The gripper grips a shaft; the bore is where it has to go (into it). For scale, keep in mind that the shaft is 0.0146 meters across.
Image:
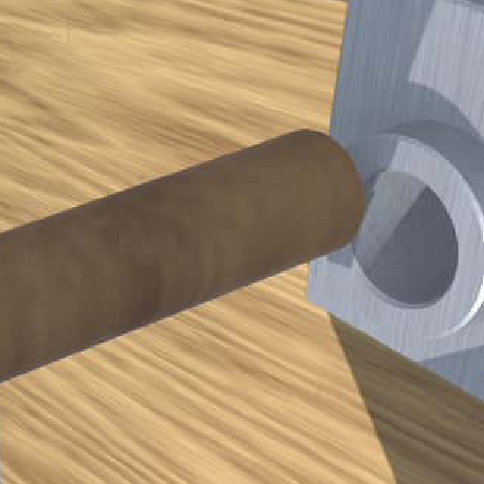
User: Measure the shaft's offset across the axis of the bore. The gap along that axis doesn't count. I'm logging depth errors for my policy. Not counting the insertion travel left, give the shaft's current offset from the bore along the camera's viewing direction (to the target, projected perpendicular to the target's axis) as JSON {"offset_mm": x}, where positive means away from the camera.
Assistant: {"offset_mm": 6}

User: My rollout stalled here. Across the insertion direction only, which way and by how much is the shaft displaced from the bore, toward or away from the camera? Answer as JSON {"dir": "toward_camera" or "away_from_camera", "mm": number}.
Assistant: {"dir": "away_from_camera", "mm": 6}

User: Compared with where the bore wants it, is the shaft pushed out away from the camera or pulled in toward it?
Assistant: Pushed out

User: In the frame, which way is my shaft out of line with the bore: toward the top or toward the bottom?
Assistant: top

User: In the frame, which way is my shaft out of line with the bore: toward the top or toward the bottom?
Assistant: top
